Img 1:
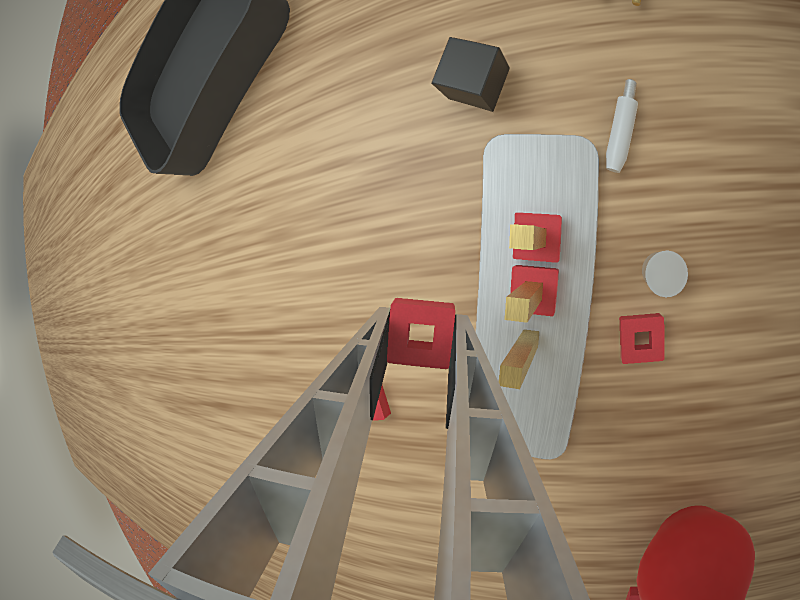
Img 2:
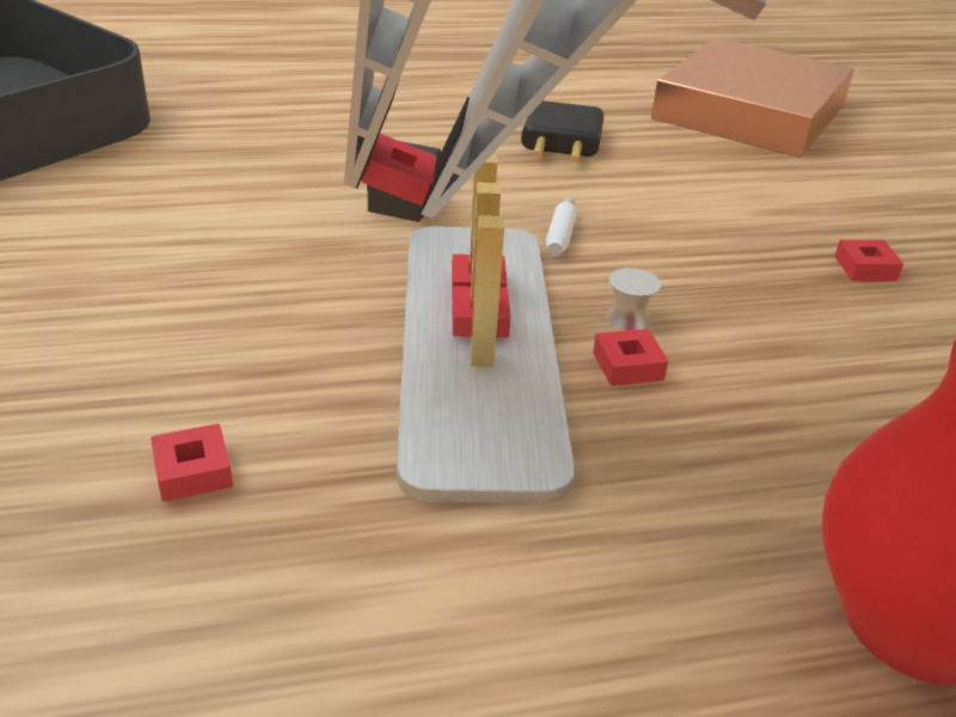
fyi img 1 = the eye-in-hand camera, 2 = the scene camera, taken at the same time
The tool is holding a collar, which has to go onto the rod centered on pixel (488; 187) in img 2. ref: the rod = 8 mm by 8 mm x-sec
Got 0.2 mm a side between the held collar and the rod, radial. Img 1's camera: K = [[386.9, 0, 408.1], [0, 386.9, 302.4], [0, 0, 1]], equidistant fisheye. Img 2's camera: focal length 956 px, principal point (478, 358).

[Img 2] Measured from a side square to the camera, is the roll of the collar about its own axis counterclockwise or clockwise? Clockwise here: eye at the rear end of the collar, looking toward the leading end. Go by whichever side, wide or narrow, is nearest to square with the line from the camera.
counterclockwise

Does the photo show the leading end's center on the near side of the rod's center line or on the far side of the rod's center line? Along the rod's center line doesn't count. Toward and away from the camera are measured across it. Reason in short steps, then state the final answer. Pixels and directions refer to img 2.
Img 2: leading end at (394, 180), rod at (488, 187)
Img 1: leading end at (421, 329), rod at (516, 309)
Let g be the gap along the axis, d the offset away from img 2's camera, and s the offset to the right in img 2
s ≈ -31.5 mm
In img 2 it looks 0.6 mm out along the axis: 0.9 g + 0.44 d + 0.02 s = 0.6
In img 1 it looks 27.3 mm out along the axis: 0.24 g - 0.79 d - 0.57 s = 27.3
Solving: g = 6.2 mm, d = -9.9 mm
=> near side

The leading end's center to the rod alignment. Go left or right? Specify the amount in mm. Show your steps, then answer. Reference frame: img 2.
Leading end at (394, 180), rod at (488, 187)
Gap along the axis ≈ 6.4 mm
Pushed straight on, it lands at (394, 197)
Its miss has a component of 93.3 px left
Scale that way ≈ 2.96 px/mm
Offset = 93.3 / 2.96 = 31.5 mm
=> 31.5 mm right

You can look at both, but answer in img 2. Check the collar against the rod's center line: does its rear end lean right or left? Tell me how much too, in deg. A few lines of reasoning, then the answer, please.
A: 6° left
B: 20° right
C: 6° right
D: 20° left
Leading end at (394, 180)
10 mm back along its center line: (405, 154)
If it were straight, that would be at (395, 151)
The difference has a component of 10.5 px right
At about 3.1 px/mm, that's 10.5 / 3.1 = 3.4 mm
Its rear end leans asin(3.4 / 10) = 20° that way, so its leading end points left
=> B

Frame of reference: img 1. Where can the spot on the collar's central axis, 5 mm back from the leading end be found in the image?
(421, 333)

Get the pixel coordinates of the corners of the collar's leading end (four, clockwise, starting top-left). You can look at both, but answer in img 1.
(394, 297), (455, 303), (448, 360), (390, 354)

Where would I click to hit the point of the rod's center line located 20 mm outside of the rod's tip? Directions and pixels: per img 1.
(505, 322)

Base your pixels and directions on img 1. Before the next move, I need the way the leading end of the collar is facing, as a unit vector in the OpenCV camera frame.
[0.09, -0.21, 0.97]

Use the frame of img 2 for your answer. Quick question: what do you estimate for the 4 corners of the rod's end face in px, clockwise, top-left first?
(476, 182), (499, 183), (500, 193), (477, 192)

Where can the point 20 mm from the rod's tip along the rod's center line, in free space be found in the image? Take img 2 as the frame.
(492, 132)

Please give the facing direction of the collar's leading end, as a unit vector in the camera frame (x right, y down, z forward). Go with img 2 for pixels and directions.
[-0.39, 0.74, 0.56]

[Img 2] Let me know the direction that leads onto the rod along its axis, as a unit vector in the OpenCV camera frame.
[-0.05, 0.80, 0.59]

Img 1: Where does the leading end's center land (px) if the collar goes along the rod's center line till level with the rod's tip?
(428, 325)
